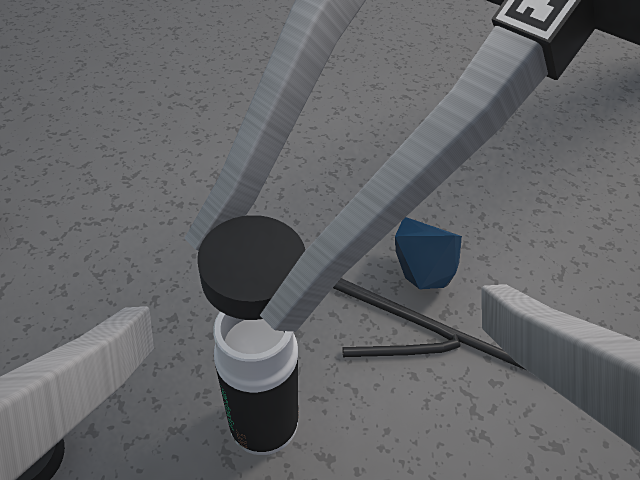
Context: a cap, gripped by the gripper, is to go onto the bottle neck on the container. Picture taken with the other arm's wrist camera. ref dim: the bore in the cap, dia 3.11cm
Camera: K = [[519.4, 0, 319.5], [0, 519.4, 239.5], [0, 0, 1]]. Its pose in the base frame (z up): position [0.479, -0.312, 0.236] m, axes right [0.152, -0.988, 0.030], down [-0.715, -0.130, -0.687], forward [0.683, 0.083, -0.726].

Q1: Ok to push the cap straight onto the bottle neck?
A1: Not yet. Swing the cap's top 5° farther from the camera, pivoting on its leading end. Shift the cap 0.0018 m left and 0.0013 m closer to the camera. Then guide it straight on.
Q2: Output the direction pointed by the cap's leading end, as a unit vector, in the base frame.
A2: [0.07, 0.05, -1.00]
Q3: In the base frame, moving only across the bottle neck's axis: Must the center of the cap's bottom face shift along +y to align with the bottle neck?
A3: yes
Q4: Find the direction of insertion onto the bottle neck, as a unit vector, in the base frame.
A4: [0.00, 0.00, -1.00]
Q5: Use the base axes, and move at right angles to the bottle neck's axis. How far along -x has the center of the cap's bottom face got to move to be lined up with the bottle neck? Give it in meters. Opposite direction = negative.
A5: +0.0018
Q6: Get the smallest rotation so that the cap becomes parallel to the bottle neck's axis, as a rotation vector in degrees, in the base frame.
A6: [-3, 4, 0]
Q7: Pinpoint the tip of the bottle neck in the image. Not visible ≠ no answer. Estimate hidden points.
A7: (253, 325)
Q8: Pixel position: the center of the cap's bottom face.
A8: (253, 275)
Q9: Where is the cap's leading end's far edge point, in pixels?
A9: (249, 236)
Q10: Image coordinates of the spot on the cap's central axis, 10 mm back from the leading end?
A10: (252, 257)
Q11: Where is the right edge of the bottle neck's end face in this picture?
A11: (291, 320)
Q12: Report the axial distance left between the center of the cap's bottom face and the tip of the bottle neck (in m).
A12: 0.0272
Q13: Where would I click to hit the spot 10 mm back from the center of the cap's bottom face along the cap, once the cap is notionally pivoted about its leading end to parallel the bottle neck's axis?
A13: (251, 256)
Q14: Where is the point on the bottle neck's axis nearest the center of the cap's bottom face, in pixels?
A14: (248, 279)
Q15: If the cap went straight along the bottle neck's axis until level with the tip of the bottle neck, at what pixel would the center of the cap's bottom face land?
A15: (258, 322)
